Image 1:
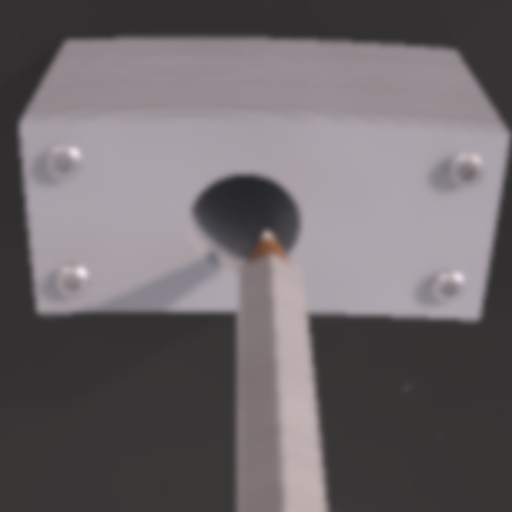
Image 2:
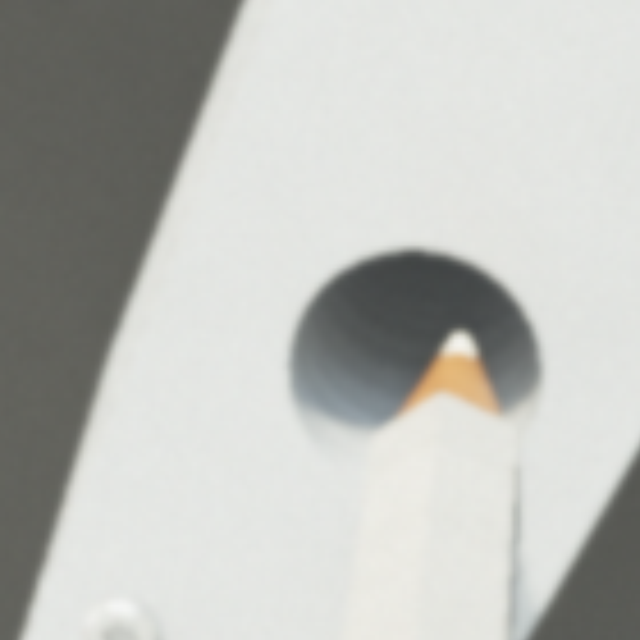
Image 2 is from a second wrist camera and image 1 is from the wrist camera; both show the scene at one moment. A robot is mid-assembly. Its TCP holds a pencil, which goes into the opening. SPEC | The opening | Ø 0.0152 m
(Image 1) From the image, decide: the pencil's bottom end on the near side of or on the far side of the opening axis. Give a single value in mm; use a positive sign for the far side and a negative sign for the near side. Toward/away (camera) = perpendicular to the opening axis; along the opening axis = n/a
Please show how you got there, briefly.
Image 1: leading end at (267, 235), opening at (244, 224)
Image 2: leading end at (460, 342), opening at (414, 376)
Let g be the gap along the axis, d the offset away from image 1's camera, and s the offset to the right in image 1
s ≈ 3.0 mm
In image 1 it looks 1.5 mm out along the axis: 0.42 g + 0.91 d - 0.02 s = 1.5
In image 2 it looks 2.4 mm across the axis (right is positive): 0.97 d + 0.26 s = 2.4
Solving: g = 0.1 mm, d = 1.7 mm
Final answer: 1.7
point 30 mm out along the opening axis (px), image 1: (245, 337)
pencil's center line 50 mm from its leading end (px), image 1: (278, 458)
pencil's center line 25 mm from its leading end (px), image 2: (437, 576)
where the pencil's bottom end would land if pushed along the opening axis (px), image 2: (460, 341)
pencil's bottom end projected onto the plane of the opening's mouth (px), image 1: (267, 234)
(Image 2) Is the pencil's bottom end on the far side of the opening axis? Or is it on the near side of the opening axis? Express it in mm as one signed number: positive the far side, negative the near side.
-2.4
